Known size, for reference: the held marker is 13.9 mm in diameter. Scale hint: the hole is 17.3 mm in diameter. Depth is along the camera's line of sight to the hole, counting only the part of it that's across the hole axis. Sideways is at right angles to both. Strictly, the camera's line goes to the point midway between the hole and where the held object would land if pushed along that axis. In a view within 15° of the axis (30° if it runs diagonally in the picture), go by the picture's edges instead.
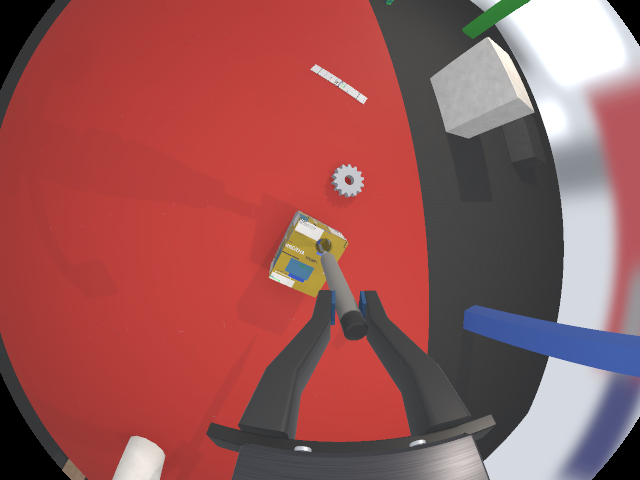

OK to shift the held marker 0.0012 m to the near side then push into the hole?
Yes. It's already straight, so go ahead.
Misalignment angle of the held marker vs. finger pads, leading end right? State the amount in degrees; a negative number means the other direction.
-10.7
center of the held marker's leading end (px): (324, 250)
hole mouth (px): (323, 246)
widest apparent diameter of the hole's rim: 16 px
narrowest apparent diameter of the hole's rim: 15 px
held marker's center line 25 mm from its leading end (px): (327, 260)
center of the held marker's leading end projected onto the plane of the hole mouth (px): (323, 247)
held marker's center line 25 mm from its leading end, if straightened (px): (328, 260)
